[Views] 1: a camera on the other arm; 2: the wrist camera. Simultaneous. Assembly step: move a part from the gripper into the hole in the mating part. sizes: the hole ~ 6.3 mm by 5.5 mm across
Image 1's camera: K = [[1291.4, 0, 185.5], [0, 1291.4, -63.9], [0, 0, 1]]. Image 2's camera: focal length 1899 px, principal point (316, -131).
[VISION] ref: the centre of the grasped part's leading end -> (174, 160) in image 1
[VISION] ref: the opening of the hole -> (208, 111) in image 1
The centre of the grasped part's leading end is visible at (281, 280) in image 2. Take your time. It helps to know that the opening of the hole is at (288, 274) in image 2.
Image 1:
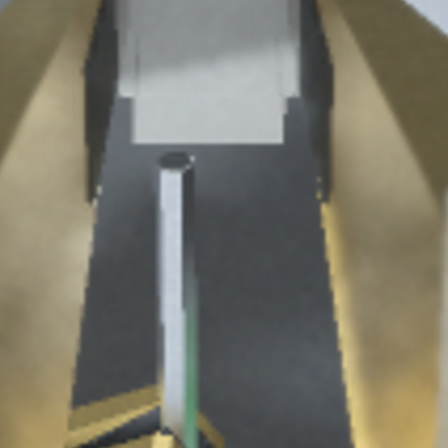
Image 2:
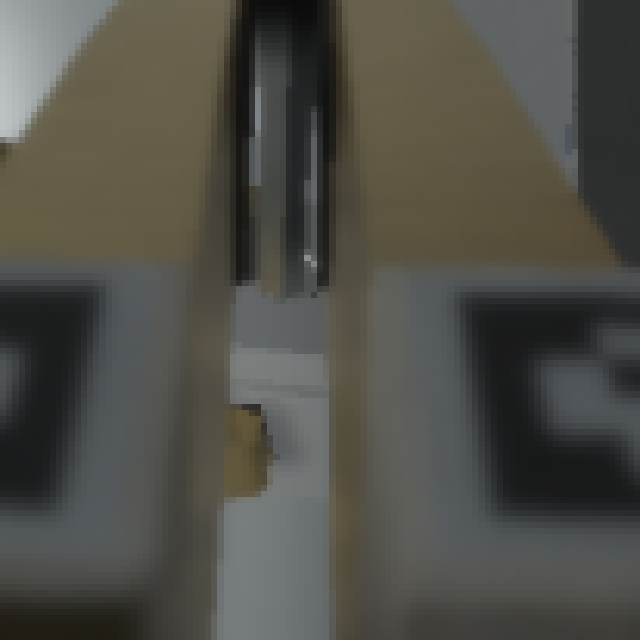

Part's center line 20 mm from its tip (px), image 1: (176, 282)
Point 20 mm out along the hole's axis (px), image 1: (208, 240)
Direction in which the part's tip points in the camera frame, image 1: [-0.01, -0.92, -0.39]
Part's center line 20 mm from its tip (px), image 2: (283, 184)
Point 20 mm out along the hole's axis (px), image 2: (285, 181)
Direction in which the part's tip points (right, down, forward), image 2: [-0.02, 0.63, 0.78]
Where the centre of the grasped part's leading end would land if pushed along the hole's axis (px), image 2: (282, 312)
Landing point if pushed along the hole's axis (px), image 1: (173, 111)

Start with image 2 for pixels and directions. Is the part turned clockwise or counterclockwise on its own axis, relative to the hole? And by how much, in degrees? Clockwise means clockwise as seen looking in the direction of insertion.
Can't tell exactly from this view: somewhere between 1 deg counterclockwise and 31 deg counterclockwise. A closer look or another angle would help.

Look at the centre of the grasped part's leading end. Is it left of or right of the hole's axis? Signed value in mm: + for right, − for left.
-0.9

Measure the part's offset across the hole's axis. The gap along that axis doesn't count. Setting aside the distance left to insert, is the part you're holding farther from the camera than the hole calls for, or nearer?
Nearer

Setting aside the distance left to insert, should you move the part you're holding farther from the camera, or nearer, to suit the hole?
Farther

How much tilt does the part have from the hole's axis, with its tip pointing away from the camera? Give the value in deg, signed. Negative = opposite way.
0

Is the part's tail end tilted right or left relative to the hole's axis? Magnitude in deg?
2 deg right

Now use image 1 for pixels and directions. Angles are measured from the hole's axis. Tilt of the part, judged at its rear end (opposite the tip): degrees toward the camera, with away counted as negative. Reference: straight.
-2°

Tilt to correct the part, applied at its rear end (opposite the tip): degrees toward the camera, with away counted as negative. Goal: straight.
2°
